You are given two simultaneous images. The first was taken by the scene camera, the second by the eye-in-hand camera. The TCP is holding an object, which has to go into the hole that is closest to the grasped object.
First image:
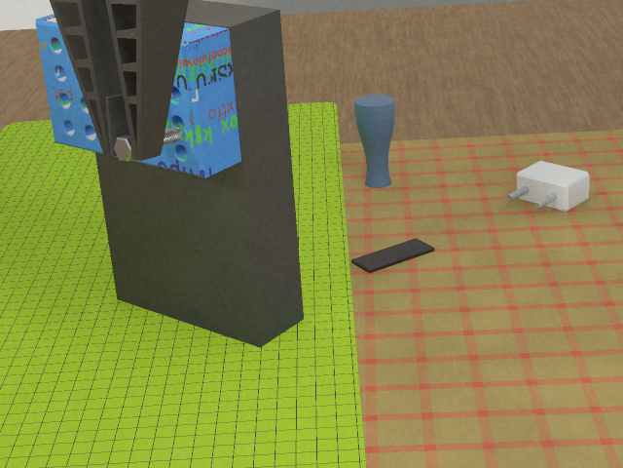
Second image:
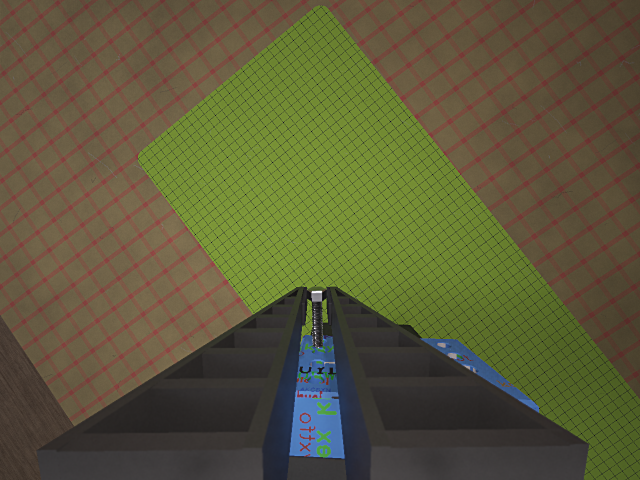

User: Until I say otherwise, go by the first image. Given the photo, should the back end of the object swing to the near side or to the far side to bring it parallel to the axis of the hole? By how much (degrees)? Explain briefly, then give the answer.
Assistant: If it were straight, the object would be seen about 49° from end-on
It's seen about 45° from end-on
Its back end leans 49 - 45 = 4° to the near side, so its leading end points to the far side
Answer: far side, 4°
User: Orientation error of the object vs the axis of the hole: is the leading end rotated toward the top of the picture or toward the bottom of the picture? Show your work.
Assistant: Leading end at (177, 133)
30 mm back along its center line: (126, 148)
If it were straight, that would be at (125, 155)
The difference has a component of 6.5 px toward the top of the picture
At about 2.5 px/mm, that's 6.5 / 2.5 = 2.6 mm
Its back end leans asin(2.6 / 30) = 5° that way, so its leading end points toward the bottom of the picture
Answer: down
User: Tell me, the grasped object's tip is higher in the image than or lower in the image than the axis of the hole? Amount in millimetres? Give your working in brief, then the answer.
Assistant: Leading end at (177, 133), hole at (177, 124)
Gap along the axis ≈ 1.7 mm
Pushed straight in, it lands at (179, 132)
Its miss has a component of 8.4 px toward the bottom of the picture
Scale that way ≈ 2.38 px/mm
Offset = 8.4 / 2.38 = 3.5 mm
Answer: lower, 3.5 mm
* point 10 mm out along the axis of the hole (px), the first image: (161, 131)
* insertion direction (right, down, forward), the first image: [0.61, -0.36, 0.71]
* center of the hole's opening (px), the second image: (318, 351)
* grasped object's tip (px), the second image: (317, 345)
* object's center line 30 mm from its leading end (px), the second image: (316, 293)
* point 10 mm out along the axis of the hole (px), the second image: (319, 332)
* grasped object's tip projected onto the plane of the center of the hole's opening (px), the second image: (317, 348)
